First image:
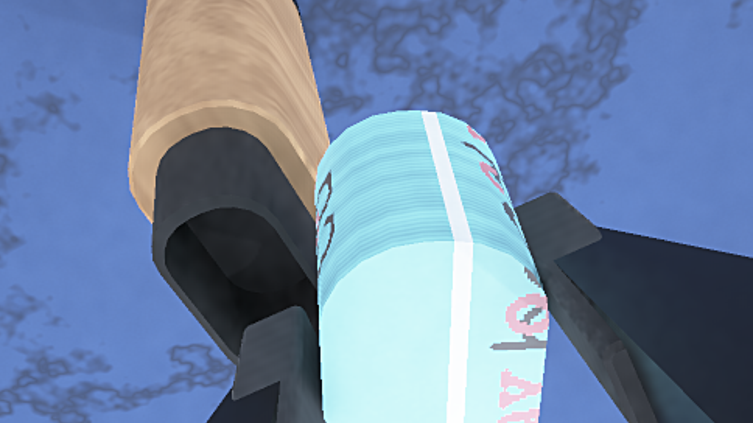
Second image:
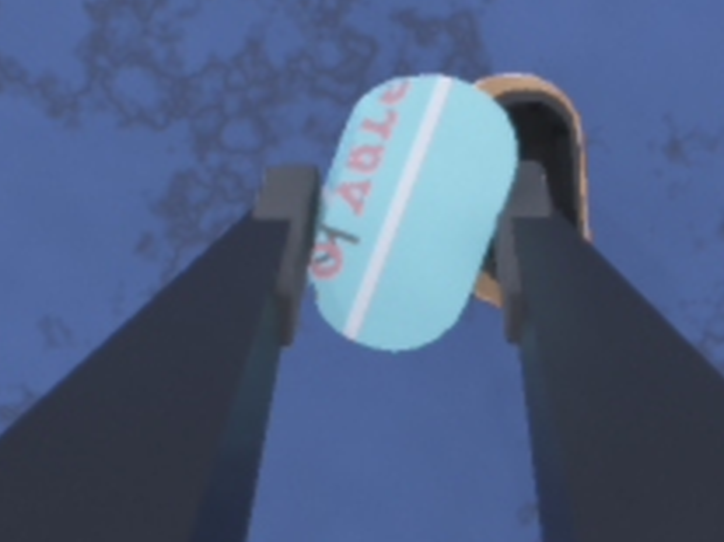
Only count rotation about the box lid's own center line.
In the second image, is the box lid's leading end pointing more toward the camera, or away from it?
Away

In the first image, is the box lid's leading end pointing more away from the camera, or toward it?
Away

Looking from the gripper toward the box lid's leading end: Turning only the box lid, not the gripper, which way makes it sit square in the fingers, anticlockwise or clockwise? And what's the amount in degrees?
Anticlockwise, 21°
